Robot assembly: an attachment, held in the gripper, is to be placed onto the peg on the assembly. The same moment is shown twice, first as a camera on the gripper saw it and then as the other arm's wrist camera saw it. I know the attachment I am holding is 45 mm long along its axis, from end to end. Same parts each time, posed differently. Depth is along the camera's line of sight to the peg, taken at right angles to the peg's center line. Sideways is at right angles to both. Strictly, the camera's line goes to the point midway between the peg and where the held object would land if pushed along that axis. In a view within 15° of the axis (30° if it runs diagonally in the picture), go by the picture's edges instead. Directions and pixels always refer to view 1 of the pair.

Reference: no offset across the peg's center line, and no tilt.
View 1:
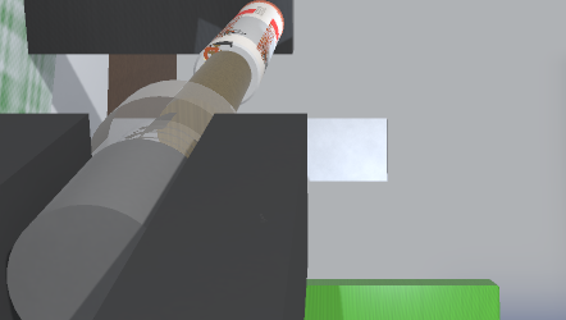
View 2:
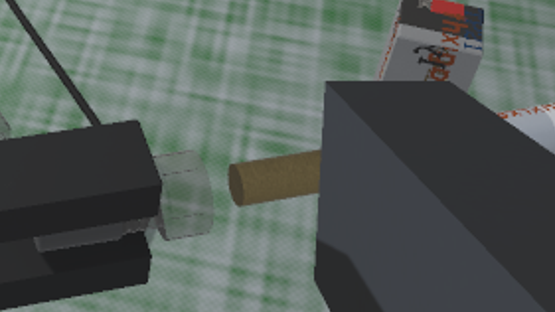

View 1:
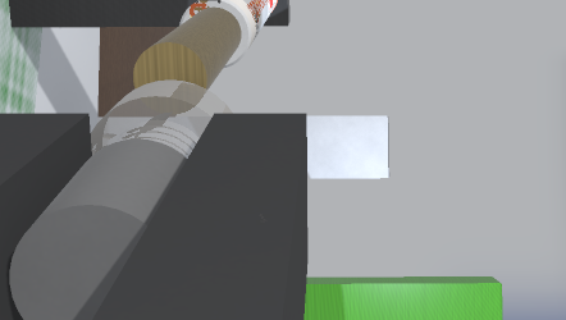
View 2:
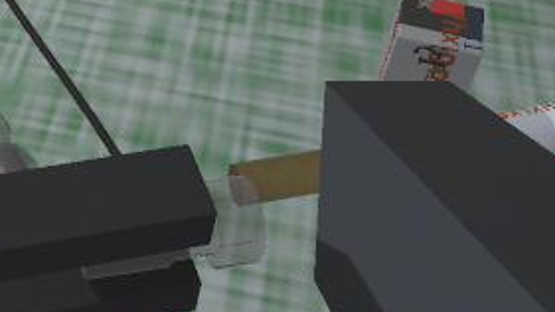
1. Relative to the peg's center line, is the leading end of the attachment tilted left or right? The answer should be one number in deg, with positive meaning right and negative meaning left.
-1.4

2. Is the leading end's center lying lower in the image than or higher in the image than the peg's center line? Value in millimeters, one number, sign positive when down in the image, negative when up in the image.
+11.2

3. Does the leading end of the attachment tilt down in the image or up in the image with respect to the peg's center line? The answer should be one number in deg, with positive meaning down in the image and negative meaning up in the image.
-0.1
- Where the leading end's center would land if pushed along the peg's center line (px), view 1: [174, 147]
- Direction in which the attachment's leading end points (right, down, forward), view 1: [-0.02, -0.22, 0.98]

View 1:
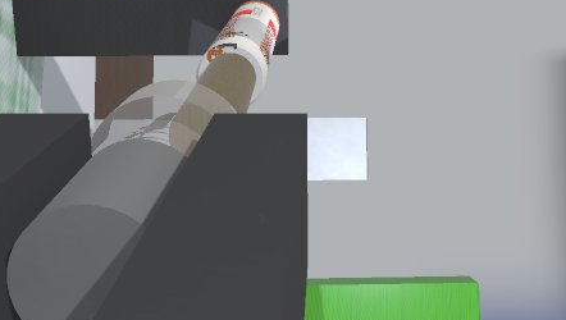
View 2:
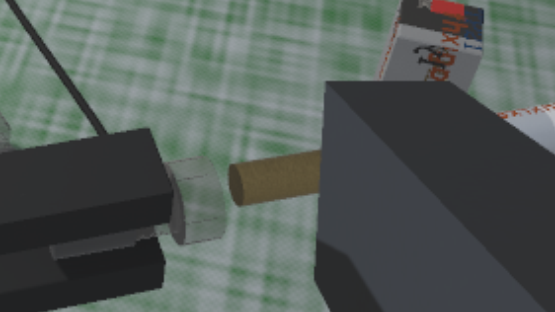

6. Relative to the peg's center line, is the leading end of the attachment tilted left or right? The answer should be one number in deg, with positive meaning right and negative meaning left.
+1.6

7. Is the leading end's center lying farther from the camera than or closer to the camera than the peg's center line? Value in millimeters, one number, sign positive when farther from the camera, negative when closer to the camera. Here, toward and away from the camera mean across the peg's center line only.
+1.5
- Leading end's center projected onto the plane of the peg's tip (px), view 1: [184, 136]
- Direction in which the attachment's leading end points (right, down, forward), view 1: [0.00, -0.22, 0.98]

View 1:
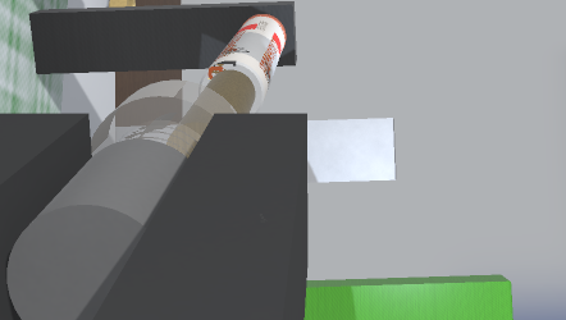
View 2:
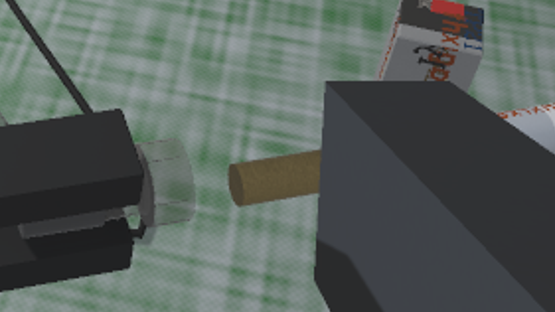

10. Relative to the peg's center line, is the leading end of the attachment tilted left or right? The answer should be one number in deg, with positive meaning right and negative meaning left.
0.0

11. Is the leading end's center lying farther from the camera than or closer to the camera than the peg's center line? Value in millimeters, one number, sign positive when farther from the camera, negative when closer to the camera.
-4.2

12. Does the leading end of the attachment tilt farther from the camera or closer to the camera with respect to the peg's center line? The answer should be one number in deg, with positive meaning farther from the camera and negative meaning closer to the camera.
0.0
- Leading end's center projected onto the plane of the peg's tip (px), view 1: [193, 125]
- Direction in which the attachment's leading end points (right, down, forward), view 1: [0.00, -0.22, 0.98]
